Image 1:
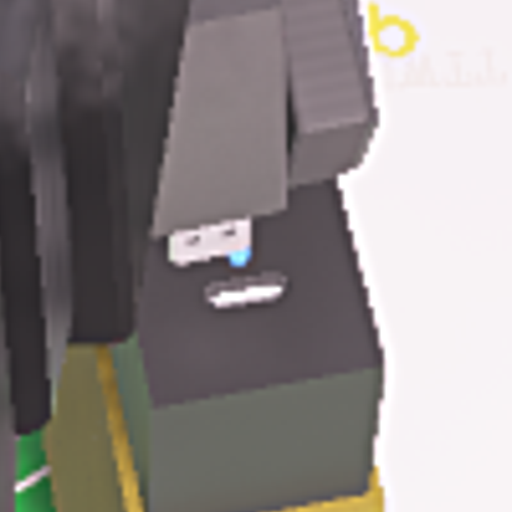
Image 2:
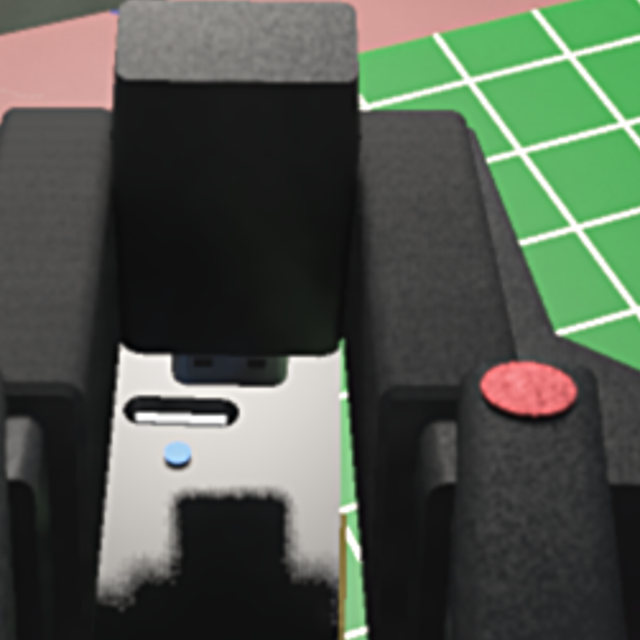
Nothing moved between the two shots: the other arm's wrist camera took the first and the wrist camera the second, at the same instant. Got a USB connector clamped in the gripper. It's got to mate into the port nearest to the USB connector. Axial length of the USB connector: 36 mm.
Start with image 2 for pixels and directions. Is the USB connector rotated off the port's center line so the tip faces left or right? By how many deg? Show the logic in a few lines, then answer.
Tip at (229, 373)
30 mm back along its center line: (236, 102)
If it were straight, that would be at (231, 45)
The difference has a component of 3.1 px right
At about 16.55 px/mm, that's 3.1 / 16.55 = 0.2 mm
Its top leans asin(0.2 / 30) = 0° that way
=> 0°
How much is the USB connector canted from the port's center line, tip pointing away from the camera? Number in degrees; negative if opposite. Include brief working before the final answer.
If it were straight, the USB connector would be seen about 42° from end-on
It's seen about 32° from end-on
Its top leans 42 - 32 = 10° toward the camera, so its tip points away from the camera
=> 10
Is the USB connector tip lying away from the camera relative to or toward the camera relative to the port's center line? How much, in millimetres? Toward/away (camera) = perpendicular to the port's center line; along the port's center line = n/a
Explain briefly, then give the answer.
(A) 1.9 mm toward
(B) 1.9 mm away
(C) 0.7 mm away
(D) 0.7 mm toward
Image 2: tip at (229, 373), port at (181, 411)
Image 1: tip at (209, 248), port at (246, 290)
Let g be the gap along the axis, d the offset away from image 2's camera, and s the offset to the right in image 2
s ≈ 3.5 mm
In image 2 it looks 2.6 mm out along the axis: 0.66 g + 0.76 d - 0.01 s = 2.6
In image 1 it looks 3.8 mm out along the axis: 0.51 g - 0.82 d - 0.28 s = 3.8
Solving: g = 6.2 mm, d = -1.9 mm
=> A
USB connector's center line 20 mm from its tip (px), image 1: (206, 112)
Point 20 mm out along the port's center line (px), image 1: (254, 183)
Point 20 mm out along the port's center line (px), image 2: (177, 215)
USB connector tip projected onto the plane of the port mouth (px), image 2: (229, 431)
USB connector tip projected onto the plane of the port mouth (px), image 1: (207, 281)
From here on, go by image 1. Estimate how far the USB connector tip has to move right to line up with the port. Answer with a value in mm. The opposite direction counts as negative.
4.0
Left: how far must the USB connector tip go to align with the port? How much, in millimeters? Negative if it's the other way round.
-4.0
